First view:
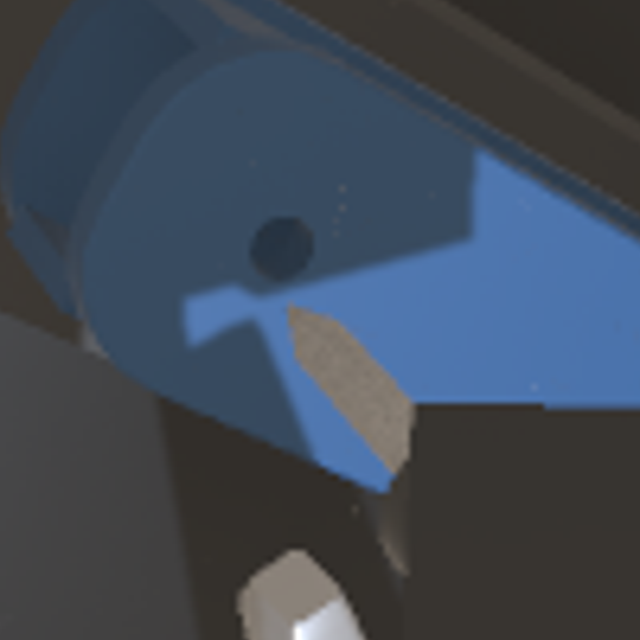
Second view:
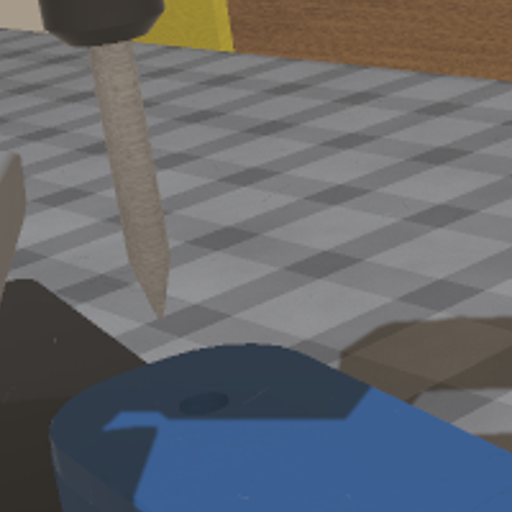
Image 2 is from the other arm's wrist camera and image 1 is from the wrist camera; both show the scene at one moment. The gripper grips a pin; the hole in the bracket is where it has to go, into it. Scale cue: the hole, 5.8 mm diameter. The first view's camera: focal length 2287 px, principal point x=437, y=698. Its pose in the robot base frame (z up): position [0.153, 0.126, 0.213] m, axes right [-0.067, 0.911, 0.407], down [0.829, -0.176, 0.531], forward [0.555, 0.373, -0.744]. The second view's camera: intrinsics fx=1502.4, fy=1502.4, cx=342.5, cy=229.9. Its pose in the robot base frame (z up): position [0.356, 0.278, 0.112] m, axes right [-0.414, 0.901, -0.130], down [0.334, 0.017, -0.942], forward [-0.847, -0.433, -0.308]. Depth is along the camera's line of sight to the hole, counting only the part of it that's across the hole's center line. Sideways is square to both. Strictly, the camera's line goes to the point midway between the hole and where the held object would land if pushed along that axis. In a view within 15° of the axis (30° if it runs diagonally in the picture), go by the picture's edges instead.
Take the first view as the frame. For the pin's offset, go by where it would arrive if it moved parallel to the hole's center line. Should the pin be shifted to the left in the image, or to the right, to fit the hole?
It should be shifted to the right.
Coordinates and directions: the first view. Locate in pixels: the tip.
x=290, y=308
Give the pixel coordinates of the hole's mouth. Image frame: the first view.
x=282, y=248
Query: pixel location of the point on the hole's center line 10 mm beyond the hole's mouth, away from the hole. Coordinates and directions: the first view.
x=326, y=296
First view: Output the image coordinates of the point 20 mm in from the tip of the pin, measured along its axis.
x=387, y=420
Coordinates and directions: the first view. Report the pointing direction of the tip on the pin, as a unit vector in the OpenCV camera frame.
[-0.41, -0.54, 0.74]
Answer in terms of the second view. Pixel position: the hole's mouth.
x=203, y=403
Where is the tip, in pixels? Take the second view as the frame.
x=160, y=317
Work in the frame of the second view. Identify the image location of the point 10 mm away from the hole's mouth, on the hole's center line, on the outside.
x=189, y=319
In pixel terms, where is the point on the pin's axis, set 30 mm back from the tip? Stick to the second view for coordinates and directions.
x=110, y=47
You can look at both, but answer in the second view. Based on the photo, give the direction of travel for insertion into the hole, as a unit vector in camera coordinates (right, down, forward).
[0.13, 0.94, 0.31]
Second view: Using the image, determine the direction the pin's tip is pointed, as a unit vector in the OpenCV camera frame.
[0.13, 0.94, 0.32]
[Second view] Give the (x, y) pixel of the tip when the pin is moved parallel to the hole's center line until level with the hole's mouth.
x=176, y=403
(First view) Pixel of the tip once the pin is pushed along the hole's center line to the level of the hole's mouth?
x=245, y=258
